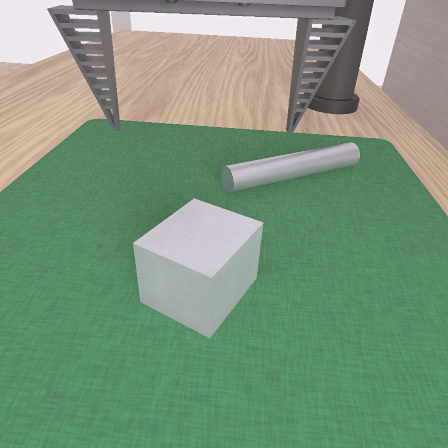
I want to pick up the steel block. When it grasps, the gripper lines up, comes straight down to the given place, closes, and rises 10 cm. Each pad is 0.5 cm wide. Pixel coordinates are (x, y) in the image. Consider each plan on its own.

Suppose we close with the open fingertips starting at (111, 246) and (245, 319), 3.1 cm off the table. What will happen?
It swings in the fingers, since they grip too far from its center of mass.

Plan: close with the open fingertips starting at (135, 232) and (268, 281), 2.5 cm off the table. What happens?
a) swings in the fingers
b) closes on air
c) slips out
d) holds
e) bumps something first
d

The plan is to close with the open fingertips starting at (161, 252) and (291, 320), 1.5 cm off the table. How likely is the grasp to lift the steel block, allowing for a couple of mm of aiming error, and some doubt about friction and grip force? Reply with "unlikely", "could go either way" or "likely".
likely

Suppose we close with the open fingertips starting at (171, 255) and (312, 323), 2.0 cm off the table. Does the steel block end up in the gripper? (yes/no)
no

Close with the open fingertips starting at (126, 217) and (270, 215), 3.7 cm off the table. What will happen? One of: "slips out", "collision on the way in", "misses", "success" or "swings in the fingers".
slips out

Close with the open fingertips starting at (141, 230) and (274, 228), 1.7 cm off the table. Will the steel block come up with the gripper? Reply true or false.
false
